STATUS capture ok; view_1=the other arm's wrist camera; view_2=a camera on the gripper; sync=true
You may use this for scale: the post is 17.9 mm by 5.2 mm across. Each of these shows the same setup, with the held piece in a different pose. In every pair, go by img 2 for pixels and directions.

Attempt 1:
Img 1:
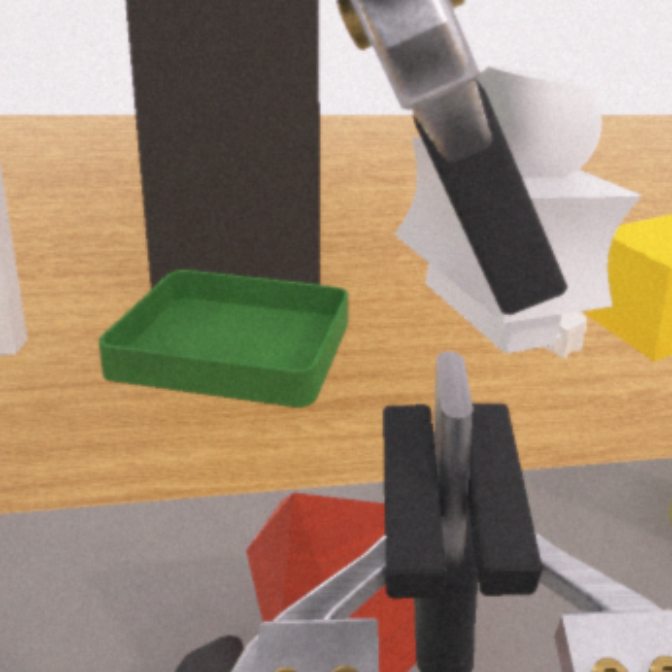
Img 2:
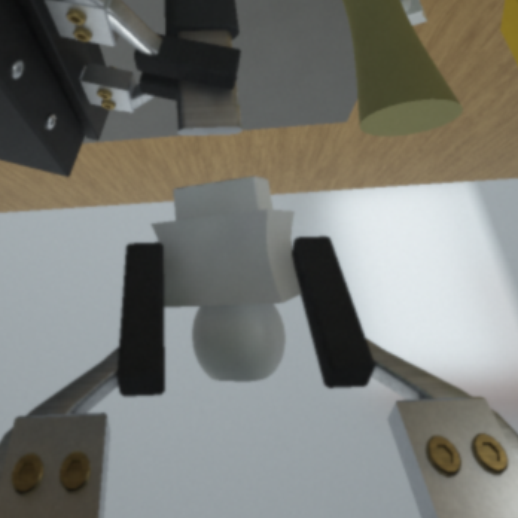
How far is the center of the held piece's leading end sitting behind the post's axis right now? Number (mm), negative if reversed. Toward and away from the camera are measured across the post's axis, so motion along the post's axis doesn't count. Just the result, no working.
5.5

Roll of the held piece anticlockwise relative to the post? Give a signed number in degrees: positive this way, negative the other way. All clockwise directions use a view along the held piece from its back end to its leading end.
29

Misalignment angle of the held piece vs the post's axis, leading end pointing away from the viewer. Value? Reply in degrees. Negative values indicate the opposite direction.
-9
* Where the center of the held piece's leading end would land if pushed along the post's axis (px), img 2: (216, 138)

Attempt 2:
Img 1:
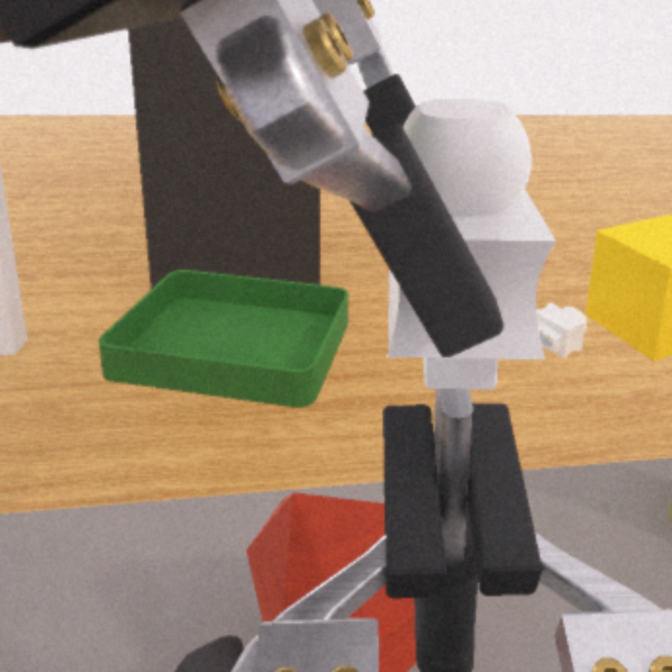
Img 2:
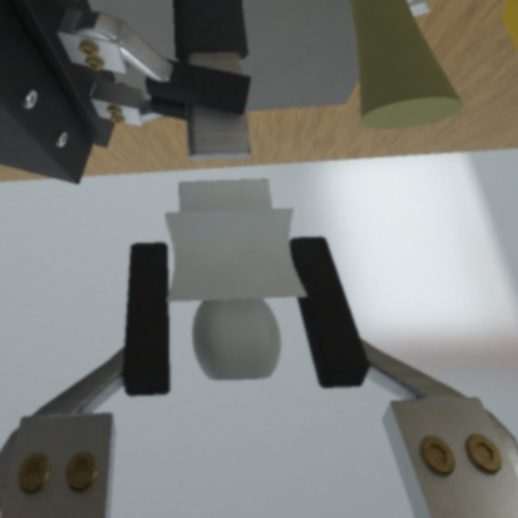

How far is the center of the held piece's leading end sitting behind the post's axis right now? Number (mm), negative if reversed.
-0.2

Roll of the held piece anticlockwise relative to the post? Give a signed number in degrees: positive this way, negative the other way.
0

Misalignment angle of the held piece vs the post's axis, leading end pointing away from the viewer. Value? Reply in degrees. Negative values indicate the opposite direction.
0
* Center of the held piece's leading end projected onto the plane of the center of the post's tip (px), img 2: (220, 156)

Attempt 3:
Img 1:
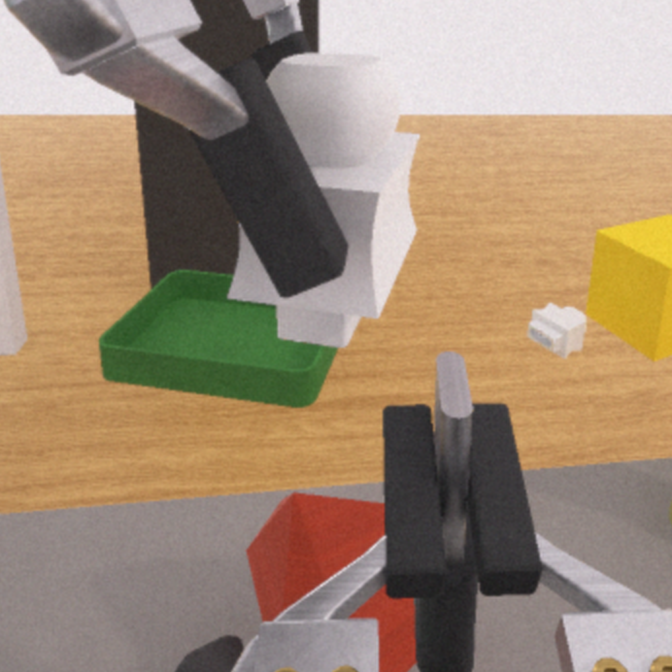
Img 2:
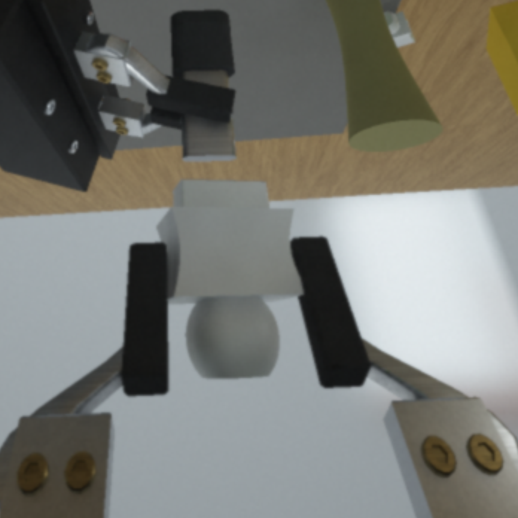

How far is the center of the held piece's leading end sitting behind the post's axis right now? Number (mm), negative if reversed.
-20.8

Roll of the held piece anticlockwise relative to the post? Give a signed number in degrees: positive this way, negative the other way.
-12

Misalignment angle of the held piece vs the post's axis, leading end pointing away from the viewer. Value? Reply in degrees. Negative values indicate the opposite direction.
-1
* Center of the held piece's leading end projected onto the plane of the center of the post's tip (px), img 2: (214, 134)
